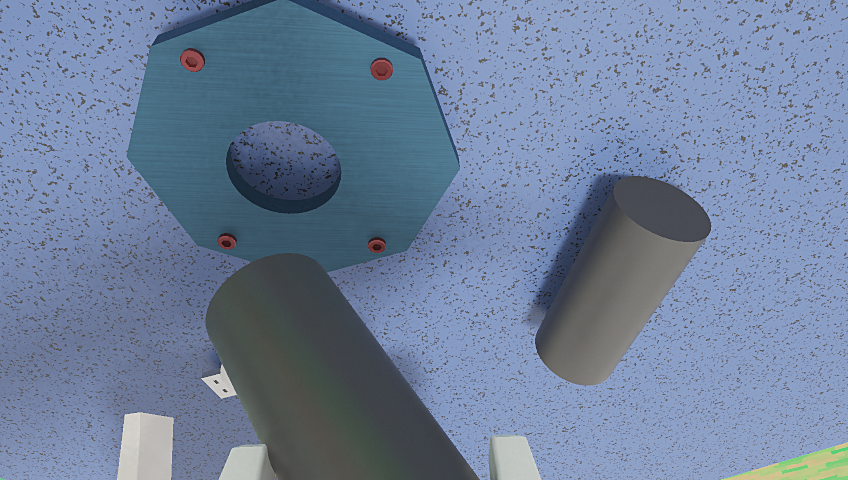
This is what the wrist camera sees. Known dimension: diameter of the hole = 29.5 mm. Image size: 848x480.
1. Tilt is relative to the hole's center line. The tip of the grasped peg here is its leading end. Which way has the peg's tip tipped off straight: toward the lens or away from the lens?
Away from the lens, by 11°.
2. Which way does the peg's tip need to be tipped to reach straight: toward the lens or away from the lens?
Toward the lens, by 11°.
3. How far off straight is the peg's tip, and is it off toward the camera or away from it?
11°, away from the camera
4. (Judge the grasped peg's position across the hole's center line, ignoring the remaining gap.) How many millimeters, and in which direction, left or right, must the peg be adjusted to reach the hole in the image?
3 mm, left
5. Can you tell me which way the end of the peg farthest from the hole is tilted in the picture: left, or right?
Right
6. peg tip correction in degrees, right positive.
28
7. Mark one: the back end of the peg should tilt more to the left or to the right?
left
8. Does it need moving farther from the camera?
No.
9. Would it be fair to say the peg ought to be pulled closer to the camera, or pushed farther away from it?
pulled
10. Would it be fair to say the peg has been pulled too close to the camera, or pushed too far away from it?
pushed
